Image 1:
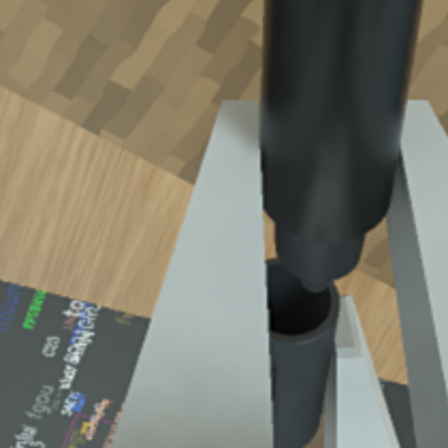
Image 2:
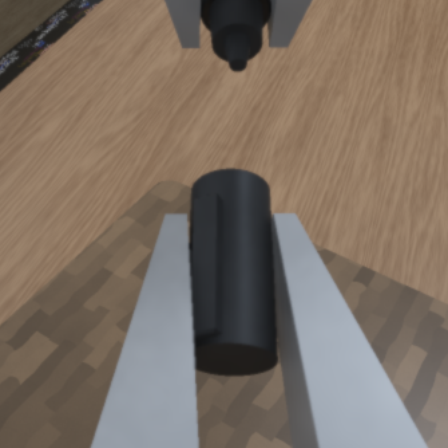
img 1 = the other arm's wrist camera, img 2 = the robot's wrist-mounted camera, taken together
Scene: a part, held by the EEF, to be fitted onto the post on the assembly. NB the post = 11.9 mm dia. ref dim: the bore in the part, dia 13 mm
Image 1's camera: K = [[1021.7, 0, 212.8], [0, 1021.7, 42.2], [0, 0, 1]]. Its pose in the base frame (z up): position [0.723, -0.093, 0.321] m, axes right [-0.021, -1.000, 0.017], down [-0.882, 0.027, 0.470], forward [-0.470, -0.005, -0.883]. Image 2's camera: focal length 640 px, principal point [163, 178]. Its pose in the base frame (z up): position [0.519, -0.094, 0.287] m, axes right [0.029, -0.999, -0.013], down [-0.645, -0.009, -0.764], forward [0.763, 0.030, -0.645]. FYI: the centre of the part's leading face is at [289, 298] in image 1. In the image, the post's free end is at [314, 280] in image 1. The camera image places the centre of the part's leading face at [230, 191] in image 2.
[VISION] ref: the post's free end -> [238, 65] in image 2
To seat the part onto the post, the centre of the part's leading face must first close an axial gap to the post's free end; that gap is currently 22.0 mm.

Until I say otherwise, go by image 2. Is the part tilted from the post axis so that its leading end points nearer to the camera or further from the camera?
Nearer

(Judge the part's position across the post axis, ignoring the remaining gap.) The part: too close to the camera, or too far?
Too far

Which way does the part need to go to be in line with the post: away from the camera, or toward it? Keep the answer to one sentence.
It needs to go toward the camera.

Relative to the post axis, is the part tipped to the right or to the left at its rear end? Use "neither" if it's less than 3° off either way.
neither

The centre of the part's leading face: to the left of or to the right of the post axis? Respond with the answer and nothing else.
Left
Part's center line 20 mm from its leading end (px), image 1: [280, 367]
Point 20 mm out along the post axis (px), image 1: [305, 368]
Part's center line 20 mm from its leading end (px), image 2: [230, 281]
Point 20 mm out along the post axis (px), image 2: [241, 139]
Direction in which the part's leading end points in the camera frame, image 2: [0.06, -0.81, 0.58]
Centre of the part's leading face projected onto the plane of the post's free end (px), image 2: [228, 110]
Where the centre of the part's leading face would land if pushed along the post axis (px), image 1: [296, 201]

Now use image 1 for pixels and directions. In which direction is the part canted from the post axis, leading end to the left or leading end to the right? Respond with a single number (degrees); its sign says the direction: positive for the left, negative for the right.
-1

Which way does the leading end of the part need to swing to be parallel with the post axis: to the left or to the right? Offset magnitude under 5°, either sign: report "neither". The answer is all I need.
neither
